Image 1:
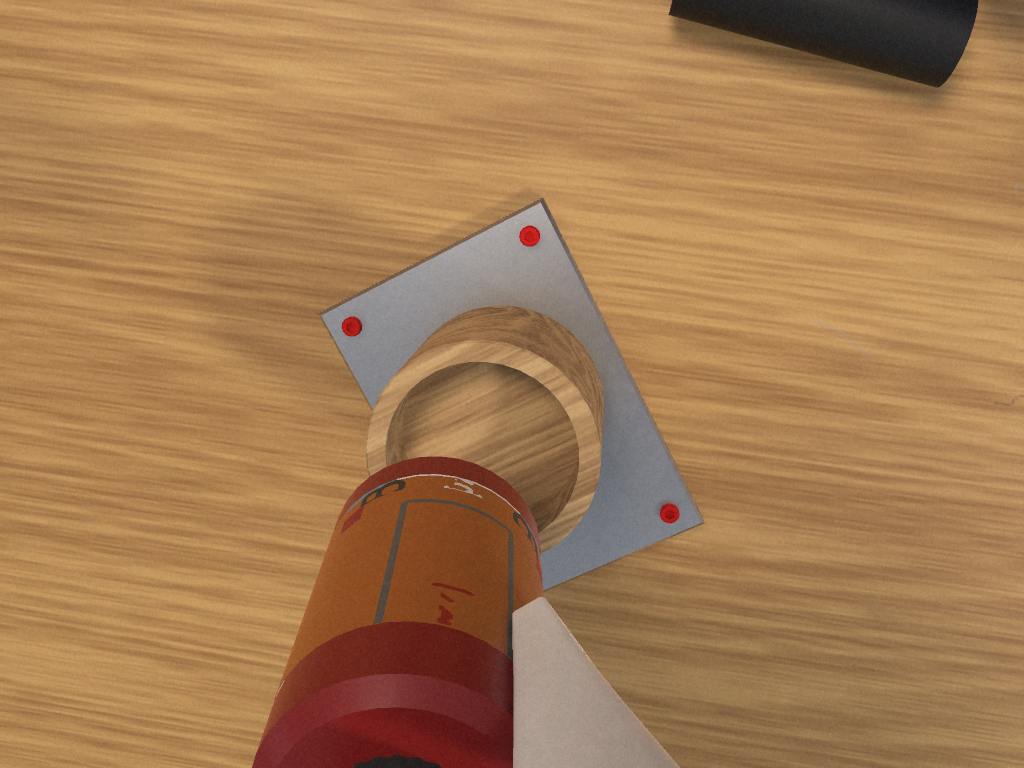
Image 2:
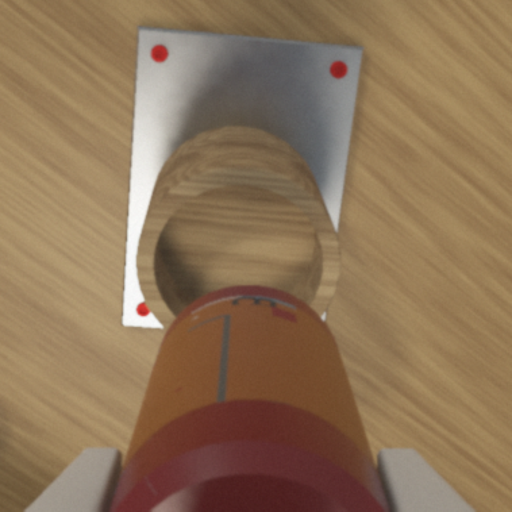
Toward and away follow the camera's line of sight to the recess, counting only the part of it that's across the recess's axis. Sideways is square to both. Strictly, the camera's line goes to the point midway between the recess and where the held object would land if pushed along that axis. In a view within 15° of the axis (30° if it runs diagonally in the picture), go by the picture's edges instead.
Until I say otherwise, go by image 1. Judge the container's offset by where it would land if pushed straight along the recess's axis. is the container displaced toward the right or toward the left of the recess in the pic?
toward the left
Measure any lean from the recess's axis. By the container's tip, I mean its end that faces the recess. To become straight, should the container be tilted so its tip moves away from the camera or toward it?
It should be tilted so its tip moves away from the camera.
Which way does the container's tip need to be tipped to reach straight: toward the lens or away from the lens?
Away from the lens, by 3.0°.
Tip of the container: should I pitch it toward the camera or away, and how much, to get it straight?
Away, 3.0°
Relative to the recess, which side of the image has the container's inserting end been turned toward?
Left
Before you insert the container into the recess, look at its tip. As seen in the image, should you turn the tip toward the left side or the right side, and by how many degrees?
The right side, 7.4 degrees
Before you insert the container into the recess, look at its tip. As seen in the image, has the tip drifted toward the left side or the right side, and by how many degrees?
The left side, 7.4 degrees
